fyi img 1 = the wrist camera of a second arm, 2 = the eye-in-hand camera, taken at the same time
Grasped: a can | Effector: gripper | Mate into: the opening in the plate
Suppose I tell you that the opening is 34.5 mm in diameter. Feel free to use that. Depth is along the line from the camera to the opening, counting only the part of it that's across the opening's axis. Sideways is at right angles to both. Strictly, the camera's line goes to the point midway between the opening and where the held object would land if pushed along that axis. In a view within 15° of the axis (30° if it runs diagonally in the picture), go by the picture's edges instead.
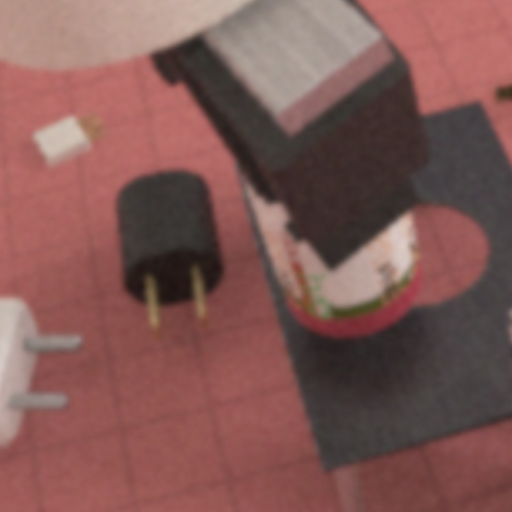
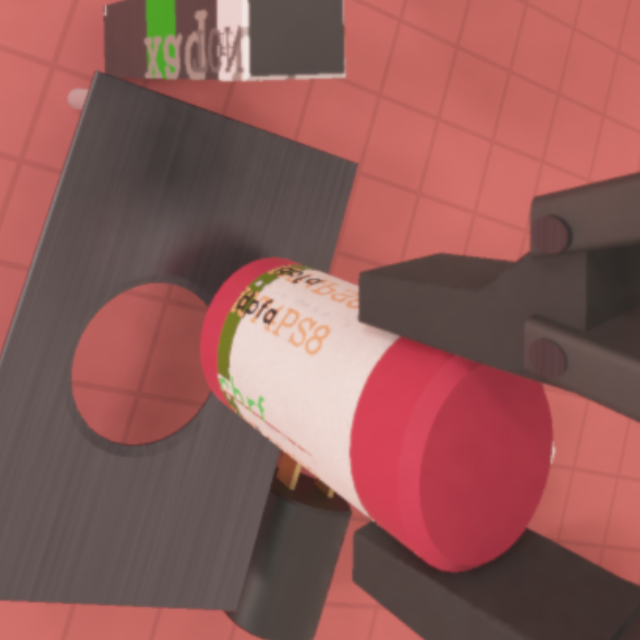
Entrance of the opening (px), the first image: [418, 249]
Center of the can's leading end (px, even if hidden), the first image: [355, 285]
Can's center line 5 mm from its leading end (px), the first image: [351, 272]
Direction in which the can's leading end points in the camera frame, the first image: [0.07, 0.71, 0.70]
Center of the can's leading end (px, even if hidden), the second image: [261, 331]
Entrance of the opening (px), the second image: [151, 365]
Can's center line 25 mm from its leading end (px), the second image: [337, 374]
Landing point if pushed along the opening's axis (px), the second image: [243, 319]
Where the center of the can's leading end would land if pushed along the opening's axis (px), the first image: [359, 308]
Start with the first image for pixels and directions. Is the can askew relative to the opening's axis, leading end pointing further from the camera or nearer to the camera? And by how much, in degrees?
2.3 deg further
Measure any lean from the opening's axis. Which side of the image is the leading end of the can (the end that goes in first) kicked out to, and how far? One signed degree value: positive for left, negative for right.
-4.3°
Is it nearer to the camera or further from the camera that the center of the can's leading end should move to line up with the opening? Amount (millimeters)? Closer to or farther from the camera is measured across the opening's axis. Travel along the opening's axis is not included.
16.3 mm further
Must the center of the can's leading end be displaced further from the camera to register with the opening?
Yes
